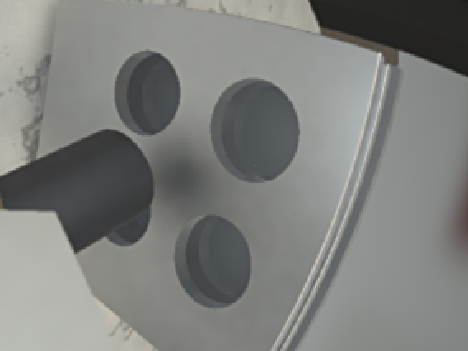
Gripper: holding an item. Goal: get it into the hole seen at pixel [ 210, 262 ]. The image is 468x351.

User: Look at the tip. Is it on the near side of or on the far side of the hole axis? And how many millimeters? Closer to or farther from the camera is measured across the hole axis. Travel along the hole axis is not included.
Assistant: far side, 19 mm
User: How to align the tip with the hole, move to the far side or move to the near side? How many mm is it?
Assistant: near side, 19 mm
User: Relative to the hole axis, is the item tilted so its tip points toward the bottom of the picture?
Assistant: no
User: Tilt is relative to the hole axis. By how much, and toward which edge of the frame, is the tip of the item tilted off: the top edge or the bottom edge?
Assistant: 17° toward the top edge
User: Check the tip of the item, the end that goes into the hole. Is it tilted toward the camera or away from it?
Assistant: Toward the camera
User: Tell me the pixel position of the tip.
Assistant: (119, 173)
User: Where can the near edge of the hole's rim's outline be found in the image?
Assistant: (251, 258)
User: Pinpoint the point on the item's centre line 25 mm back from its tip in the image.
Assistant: (61, 203)
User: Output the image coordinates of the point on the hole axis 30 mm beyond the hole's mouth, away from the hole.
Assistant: (155, 281)
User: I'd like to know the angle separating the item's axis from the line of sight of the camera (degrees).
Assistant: 52°
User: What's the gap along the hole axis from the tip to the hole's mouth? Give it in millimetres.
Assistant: 17 mm
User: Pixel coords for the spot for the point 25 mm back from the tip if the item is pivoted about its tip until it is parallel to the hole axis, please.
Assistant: (61, 176)
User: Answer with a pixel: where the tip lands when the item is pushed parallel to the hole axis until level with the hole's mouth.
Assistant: (150, 171)
